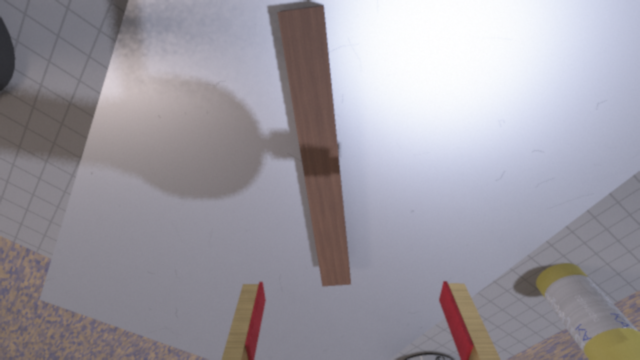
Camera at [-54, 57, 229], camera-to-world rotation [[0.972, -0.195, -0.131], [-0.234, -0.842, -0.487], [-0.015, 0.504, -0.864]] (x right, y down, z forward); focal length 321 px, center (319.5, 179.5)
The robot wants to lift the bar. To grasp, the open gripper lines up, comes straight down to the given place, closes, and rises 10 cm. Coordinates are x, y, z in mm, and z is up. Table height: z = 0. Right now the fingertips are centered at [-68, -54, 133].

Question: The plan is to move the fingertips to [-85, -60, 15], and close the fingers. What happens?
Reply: It's held firmly, and lifts cleanly.

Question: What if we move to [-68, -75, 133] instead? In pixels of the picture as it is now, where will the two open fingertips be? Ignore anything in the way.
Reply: [278, 320] and [442, 320]

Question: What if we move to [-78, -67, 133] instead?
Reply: [252, 312] and [419, 312]
